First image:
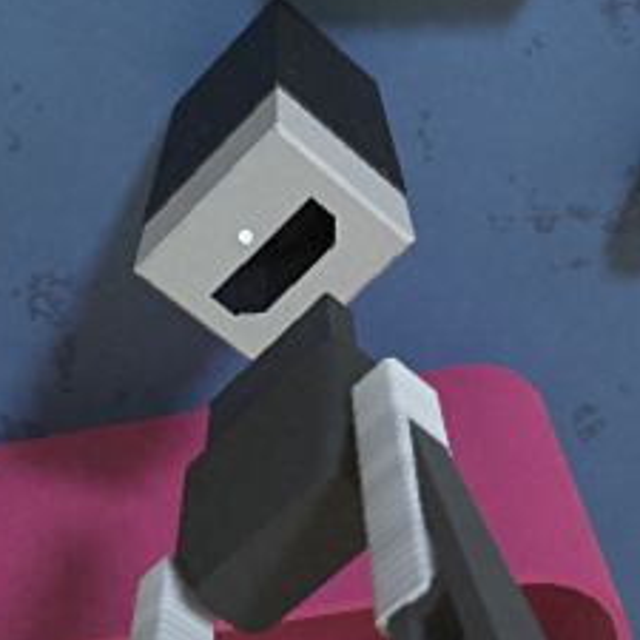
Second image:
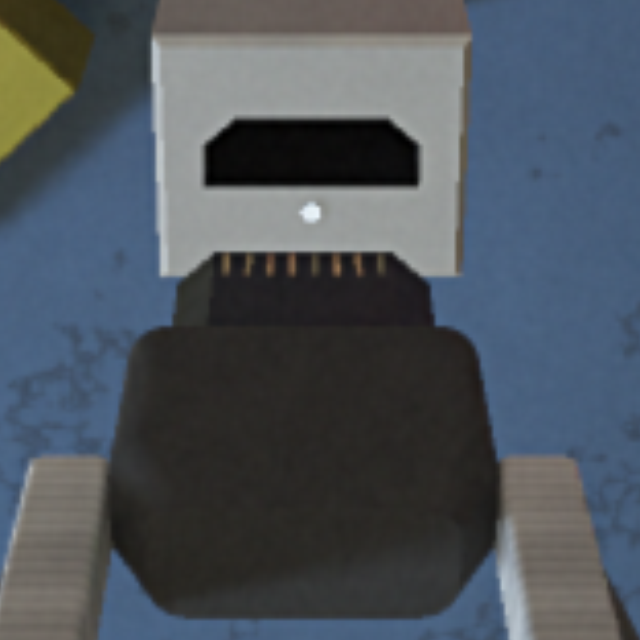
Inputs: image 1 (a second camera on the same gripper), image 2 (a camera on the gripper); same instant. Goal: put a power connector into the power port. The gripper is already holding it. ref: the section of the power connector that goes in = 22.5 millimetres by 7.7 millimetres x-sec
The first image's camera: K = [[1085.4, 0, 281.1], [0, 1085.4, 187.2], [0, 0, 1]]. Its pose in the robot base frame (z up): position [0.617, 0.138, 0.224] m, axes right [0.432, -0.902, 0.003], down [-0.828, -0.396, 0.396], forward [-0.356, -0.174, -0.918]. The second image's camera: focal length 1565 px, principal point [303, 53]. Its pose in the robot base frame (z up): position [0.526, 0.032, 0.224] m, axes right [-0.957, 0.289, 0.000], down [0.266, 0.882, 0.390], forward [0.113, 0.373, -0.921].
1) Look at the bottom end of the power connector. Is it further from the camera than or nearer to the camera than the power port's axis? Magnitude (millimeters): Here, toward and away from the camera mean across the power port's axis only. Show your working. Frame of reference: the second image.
The second image: tip at [303, 288], power port at [311, 153]
The first image: tip at [288, 363], power port at [279, 263]
Let g be the gap along the axis, d the offset away from the second image's camera, and s the offset to the right in the second image
s ≈ -0.9 mm
In the second image it looks 12.1 mm out along the axis: 0.45 g + 0.89 d + 0.01 s = 12.1
In the first image it looks 13.0 mm out along the axis: 0.46 g - 0.6 d + 0.66 s = 13.0
Solving: g = 28.5 mm, d = -0.8 mm
Final answer: nearer, 0.8 mm

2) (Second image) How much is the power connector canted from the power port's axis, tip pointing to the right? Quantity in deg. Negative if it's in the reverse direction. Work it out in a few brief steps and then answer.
Tip at [303, 288]
30 mm back along its center line: [303, 508]
If it were straight, that would be at [303, 508]
The difference has a component of 0.0 px to the right
At about 13.82 px/mm, that's 0.0 / 13.82 = 0.0 mm
Its back end leans asin(0.0 / 30) = 0° that way
Final answer: 0

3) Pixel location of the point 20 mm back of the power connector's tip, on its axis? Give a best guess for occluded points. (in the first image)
[290, 459]

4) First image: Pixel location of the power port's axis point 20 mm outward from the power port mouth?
[279, 330]

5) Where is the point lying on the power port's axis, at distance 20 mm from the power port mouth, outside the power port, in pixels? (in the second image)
[312, 247]

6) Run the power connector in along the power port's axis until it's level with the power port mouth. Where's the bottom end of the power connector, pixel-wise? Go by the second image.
[303, 146]

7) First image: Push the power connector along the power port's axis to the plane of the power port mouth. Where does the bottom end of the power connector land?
[287, 262]
